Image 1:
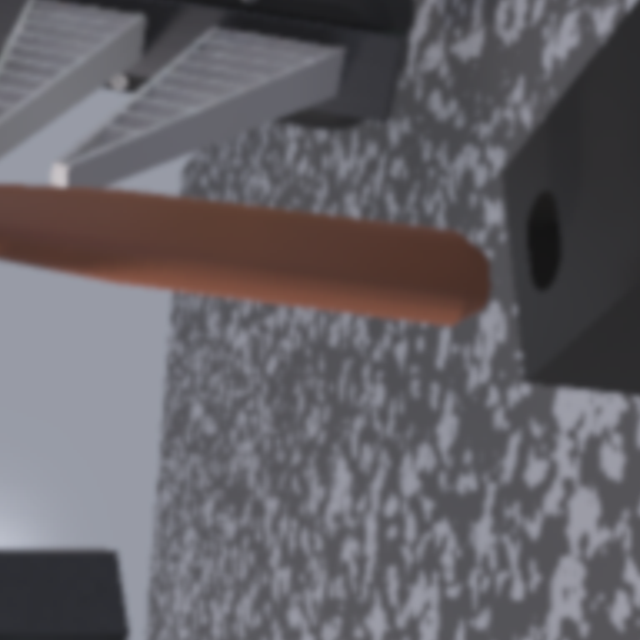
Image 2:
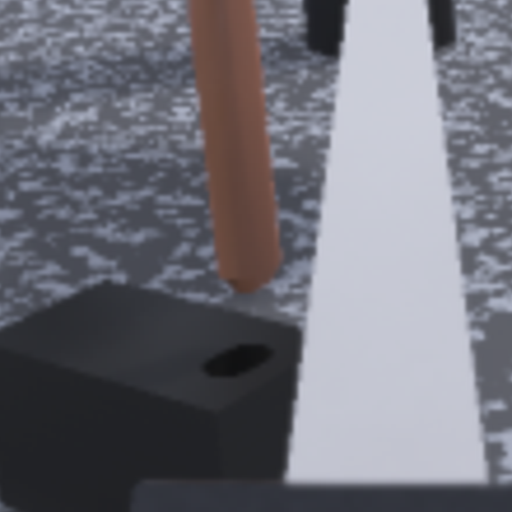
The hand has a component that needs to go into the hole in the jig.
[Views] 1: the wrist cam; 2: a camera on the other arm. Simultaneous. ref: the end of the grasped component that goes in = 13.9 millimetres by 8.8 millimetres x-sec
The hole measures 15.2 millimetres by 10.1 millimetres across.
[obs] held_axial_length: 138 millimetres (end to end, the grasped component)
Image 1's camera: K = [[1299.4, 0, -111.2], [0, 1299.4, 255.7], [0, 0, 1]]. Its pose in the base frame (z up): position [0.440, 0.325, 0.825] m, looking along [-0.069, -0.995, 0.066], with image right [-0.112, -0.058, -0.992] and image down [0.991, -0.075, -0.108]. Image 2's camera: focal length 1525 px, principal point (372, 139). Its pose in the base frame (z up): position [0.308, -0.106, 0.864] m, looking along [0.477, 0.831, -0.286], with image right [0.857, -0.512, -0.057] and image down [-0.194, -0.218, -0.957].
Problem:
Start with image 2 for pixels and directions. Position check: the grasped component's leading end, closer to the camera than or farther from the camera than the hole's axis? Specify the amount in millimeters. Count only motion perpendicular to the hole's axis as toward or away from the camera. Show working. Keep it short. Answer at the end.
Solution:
Image 2: leading end at (251, 285), hole at (238, 360)
Image 1: leading end at (482, 281), hole at (543, 240)
Let g be the gap along the axis, d the offset away from image 2's camera, and s the offset to the right in image 2
s ≈ 3.8 mm
In image 2 it looks 13.8 mm out along the axis: 0.91 g + 0.41 d = 13.8
In image 1 it looks 6.8 mm out along the axis: 0.92 g - 0.37 d + 0.11 s = 6.8
Solving: g = 10.8 mm, d = 9.6 mm
Answer: Farther, 9.6 mm
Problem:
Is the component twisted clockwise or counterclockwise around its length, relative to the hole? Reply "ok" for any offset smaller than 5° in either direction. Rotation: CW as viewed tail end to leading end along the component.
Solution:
ok
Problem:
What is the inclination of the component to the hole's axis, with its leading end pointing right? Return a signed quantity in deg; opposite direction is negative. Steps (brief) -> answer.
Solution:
Leading end at (251, 285)
50 mm back along its center line: (224, 29)
If it were straight, that would be at (230, 29)
The difference has a component of 6.0 px left
At about 5.53 px/mm, that's 6.0 / 5.53 = 1.1 mm
Its tail end leans asin(1.1 / 50) = 1° that way, so its leading end points right
Answer: 1
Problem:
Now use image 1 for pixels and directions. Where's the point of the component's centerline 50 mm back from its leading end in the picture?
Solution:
(119, 236)
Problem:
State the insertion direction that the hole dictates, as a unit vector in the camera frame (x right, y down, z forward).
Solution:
[0.99, 0.11, -0.07]
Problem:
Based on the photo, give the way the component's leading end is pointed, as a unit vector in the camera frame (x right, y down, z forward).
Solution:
[0.99, 0.13, -0.05]
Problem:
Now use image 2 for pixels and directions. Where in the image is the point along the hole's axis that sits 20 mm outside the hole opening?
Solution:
(229, 260)
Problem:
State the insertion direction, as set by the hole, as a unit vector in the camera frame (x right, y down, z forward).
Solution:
[0.06, 0.96, 0.29]
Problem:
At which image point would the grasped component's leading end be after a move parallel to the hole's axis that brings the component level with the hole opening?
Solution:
(256, 337)
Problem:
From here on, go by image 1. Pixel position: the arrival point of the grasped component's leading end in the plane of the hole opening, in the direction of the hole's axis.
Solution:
(562, 290)
